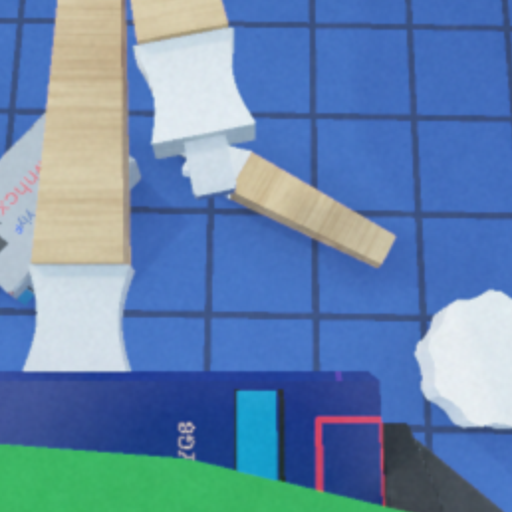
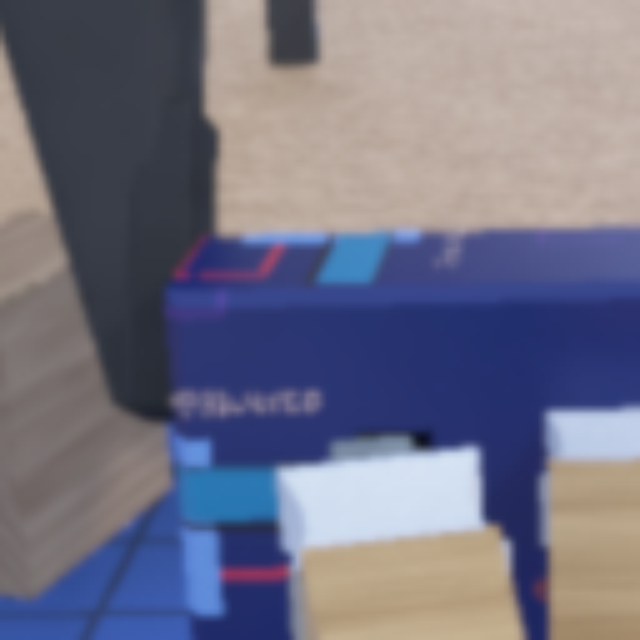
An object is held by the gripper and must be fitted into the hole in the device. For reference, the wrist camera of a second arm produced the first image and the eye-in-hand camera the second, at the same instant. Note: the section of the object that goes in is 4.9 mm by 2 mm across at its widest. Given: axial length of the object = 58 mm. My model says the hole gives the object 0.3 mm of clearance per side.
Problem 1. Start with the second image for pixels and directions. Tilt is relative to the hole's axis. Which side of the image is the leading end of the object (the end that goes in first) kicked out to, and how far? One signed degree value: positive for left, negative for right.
13°
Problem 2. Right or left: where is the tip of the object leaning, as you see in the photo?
left
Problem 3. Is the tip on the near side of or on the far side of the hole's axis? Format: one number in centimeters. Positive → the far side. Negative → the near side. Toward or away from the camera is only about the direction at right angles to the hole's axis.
-0.73
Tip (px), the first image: (216, 194)
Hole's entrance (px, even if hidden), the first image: (225, 373)
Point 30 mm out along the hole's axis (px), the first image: (225, 127)
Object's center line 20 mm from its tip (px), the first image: (182, 38)
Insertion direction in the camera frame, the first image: [0.00, 0.98, -0.22]
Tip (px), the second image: (370, 451)
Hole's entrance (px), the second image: (394, 448)
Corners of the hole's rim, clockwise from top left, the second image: (354, 432), (431, 430), (433, 464), (356, 466)
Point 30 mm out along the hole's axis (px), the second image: (338, 634)
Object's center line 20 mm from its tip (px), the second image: (405, 608)
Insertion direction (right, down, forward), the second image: [-0.01, -0.23, 0.97]
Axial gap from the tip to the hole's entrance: 1.96 cm
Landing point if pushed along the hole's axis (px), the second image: (403, 351)
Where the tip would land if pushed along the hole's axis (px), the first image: (215, 371)
